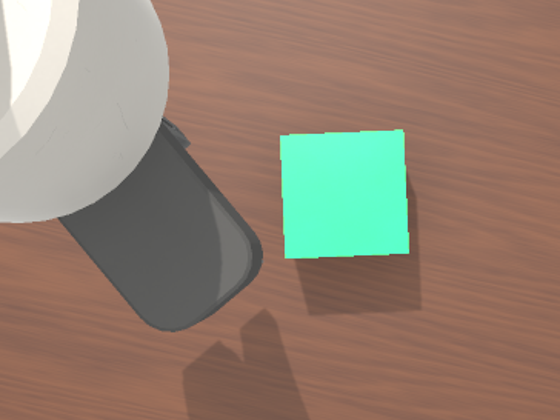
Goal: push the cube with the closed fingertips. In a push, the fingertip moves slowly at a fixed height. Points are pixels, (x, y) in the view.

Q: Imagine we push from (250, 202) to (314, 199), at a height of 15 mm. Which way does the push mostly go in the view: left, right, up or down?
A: right

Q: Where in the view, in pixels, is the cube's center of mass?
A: (344, 197)

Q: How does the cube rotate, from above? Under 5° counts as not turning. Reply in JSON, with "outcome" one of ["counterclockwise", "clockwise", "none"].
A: {"outcome": "none"}
